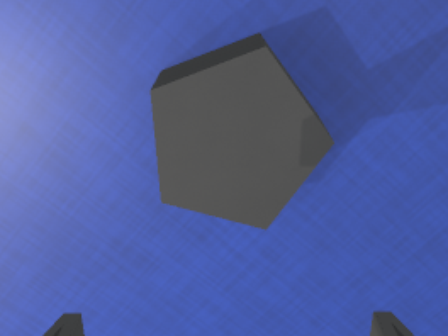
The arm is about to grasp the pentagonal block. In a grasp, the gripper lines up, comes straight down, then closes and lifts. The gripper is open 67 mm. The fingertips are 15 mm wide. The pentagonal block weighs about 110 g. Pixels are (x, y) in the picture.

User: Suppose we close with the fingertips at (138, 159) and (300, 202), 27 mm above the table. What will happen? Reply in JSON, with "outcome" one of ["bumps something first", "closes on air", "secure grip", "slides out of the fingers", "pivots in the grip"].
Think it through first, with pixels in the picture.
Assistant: Way in: clear.
The fingers overlap it by 11 mm from their tips.
Width at the pads: 53 mm
Once gripped, the pads press on it about 20° from head-on.
Weight: about 110 g
Center of mass: (234, 131), 19 mm horizontally from the middle of where it's gripped
The pads can hold that.
Answer: {"outcome": "secure grip"}
